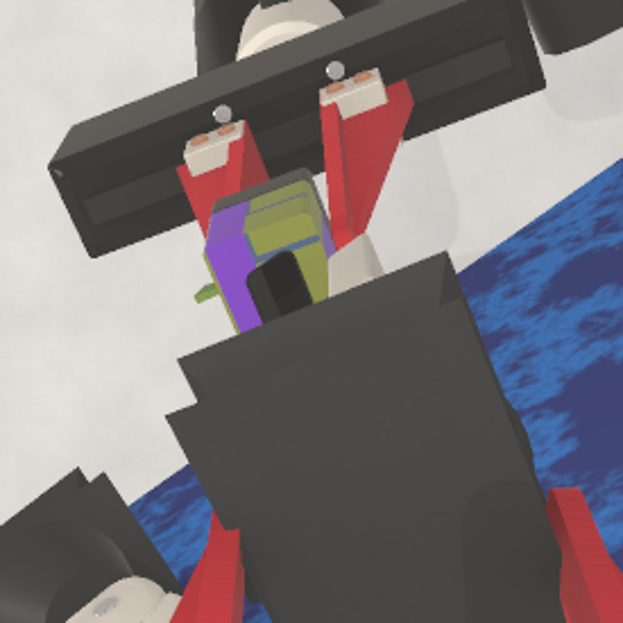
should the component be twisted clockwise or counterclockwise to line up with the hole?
clockwise
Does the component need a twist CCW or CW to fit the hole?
It needs a 2° twist CW.
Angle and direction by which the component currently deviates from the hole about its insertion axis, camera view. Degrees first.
2° counterclockwise
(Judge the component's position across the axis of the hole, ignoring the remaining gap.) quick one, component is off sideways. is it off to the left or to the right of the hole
to the right
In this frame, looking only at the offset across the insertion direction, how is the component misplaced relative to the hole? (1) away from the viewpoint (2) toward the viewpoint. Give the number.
2
